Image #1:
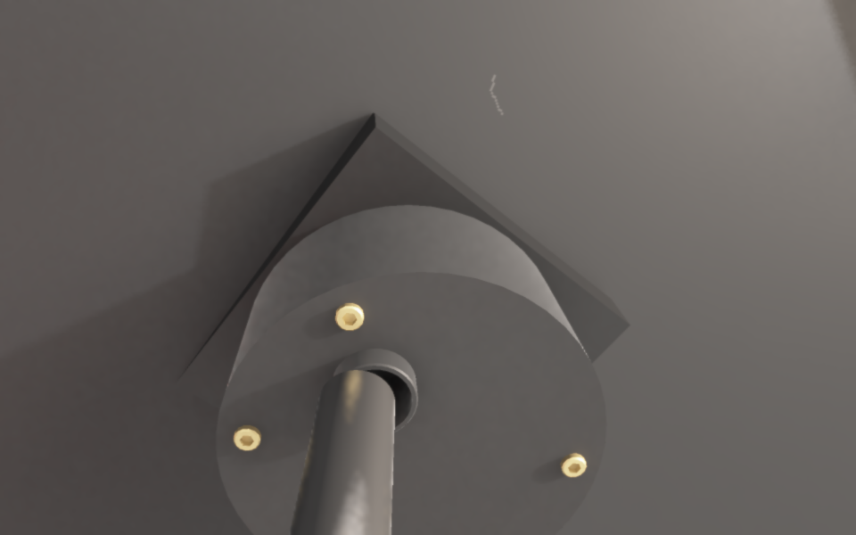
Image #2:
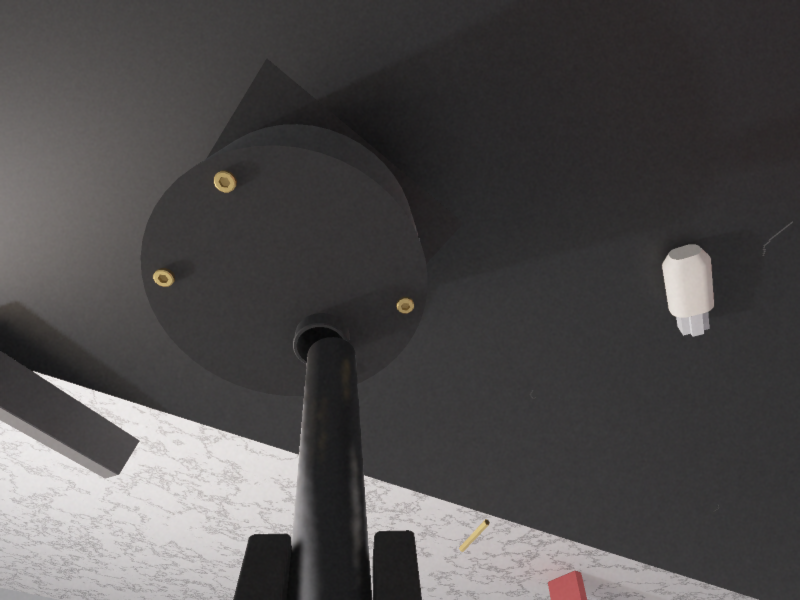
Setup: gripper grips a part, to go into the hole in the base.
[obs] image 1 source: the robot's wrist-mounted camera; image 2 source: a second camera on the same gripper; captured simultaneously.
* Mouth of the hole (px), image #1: (374, 401)
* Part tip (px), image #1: (356, 403)
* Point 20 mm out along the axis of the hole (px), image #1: (375, 457)
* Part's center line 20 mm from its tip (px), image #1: (350, 458)
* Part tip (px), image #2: (331, 356)
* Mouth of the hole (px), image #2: (320, 346)
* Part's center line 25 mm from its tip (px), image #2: (331, 407)
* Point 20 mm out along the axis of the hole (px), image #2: (315, 383)
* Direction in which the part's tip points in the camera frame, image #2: [-0.13, -0.52, 0.84]
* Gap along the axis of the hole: 3.3 mm
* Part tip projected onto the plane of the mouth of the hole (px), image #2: (332, 351)
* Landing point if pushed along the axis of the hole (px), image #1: (357, 395)
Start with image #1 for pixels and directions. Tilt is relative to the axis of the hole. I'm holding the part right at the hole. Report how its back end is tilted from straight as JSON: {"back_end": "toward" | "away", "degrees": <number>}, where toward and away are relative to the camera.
{"back_end": "toward", "degrees": 2}
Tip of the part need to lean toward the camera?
Yes
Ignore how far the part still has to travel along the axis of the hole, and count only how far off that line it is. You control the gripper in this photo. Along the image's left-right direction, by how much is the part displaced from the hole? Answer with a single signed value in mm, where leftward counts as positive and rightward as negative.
+4.0 mm
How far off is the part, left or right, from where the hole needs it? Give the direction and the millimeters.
4.0 mm left
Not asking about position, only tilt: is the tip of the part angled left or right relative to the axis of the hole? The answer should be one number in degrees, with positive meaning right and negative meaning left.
3
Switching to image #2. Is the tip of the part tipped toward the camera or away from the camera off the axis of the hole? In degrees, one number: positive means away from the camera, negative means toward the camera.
-1
